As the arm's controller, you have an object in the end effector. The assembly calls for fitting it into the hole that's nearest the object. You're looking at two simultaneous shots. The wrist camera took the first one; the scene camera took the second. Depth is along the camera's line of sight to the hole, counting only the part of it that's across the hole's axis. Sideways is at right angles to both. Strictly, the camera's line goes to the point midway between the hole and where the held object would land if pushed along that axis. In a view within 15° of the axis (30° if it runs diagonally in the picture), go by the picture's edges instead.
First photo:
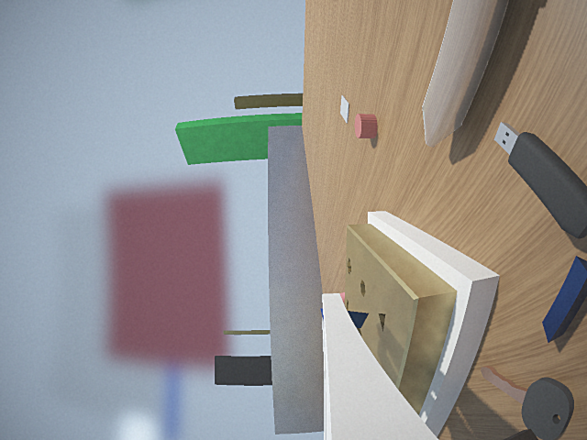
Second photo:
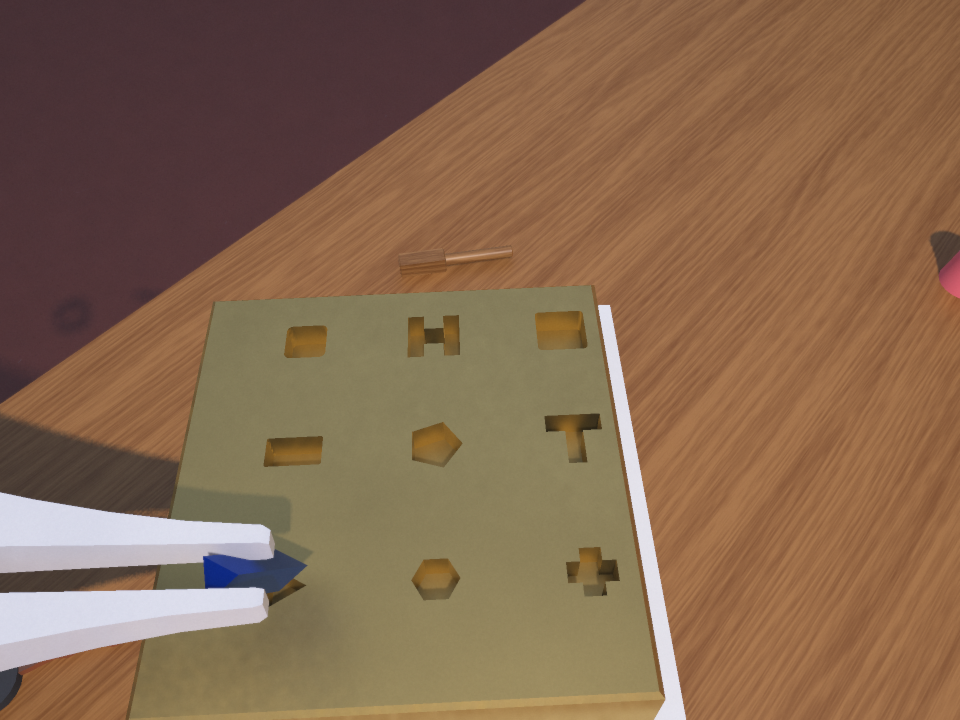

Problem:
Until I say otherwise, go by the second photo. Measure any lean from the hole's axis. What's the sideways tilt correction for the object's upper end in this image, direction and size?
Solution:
Right, 31°

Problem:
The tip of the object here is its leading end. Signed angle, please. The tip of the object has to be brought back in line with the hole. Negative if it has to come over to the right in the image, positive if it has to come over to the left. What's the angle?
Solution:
31°

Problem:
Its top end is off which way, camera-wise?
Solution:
Toward the camera.

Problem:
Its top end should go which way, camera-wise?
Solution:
Away from the camera.

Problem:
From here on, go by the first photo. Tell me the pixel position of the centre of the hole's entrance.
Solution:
(382,319)

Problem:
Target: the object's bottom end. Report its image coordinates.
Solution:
(362,318)

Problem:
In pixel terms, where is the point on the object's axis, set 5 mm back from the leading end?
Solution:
(356,317)

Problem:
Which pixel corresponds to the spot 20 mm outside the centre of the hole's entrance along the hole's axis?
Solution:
(348,324)

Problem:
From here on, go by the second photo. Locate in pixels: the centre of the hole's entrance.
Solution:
(278,586)

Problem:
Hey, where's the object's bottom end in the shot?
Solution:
(287,568)

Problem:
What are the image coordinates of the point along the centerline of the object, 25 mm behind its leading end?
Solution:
(222,577)

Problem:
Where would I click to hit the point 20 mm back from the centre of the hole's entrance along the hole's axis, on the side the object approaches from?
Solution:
(260,554)

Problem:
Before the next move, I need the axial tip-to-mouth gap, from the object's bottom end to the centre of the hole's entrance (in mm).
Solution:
10.7 mm

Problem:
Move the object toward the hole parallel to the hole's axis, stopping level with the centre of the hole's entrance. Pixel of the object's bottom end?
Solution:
(295,585)

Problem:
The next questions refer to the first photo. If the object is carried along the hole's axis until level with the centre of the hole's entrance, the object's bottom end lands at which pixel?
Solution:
(379,315)

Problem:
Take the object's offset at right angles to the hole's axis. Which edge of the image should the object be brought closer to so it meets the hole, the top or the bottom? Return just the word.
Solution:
bottom
